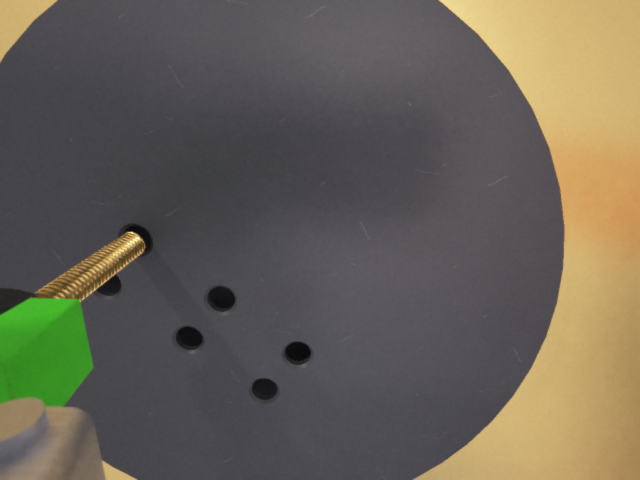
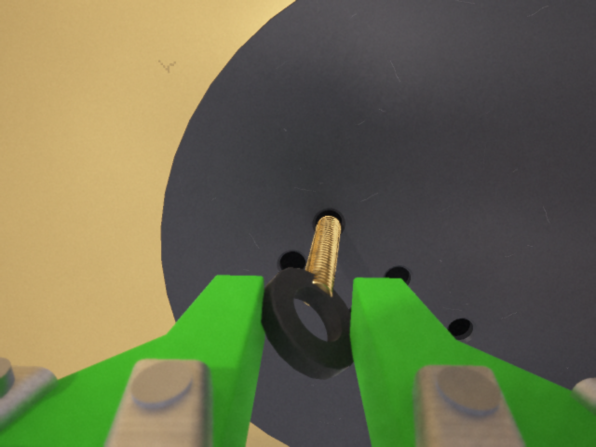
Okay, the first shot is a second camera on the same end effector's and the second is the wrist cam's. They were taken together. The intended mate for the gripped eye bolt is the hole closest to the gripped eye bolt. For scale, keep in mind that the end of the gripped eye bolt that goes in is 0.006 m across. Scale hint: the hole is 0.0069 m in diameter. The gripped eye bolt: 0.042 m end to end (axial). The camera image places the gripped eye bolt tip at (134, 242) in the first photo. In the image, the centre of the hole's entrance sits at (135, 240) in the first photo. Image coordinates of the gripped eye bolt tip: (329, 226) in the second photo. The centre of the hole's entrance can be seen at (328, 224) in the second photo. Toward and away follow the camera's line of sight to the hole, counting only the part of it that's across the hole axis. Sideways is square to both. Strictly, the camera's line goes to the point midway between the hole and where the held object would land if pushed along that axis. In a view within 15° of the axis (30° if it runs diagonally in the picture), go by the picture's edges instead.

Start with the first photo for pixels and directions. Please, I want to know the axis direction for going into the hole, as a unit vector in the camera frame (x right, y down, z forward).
[0.02, -0.29, 0.96]
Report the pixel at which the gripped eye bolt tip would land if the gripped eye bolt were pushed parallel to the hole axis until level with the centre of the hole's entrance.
(135, 241)
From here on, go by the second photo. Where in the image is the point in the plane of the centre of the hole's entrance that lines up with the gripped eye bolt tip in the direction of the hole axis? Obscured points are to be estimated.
(328, 225)
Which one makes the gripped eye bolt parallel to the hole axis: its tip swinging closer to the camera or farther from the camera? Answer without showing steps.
Farther
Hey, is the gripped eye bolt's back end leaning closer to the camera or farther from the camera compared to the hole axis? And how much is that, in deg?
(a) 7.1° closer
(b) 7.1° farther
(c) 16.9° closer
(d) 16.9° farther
b
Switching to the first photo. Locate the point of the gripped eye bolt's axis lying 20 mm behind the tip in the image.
(66, 291)
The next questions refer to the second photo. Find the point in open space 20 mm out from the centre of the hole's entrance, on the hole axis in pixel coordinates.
(336, 254)
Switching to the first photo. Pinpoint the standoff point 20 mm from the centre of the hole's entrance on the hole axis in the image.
(80, 273)
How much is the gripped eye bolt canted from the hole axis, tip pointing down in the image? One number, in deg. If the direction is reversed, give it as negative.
-3.9
